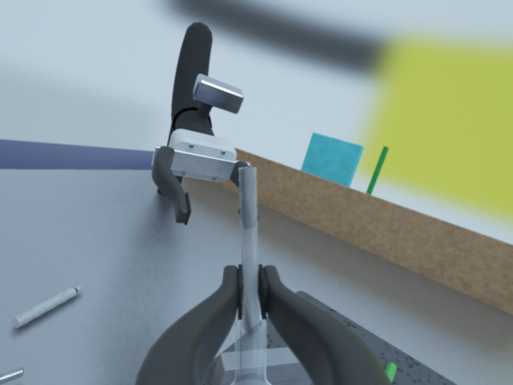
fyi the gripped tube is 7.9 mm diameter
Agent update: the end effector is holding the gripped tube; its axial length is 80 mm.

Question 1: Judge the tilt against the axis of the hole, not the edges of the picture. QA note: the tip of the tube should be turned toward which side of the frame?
Left
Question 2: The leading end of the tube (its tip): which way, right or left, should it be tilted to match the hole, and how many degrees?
Left, 2°
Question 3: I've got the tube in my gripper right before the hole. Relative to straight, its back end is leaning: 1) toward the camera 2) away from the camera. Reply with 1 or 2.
1
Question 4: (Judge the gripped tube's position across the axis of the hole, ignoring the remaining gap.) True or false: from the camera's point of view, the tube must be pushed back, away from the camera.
True
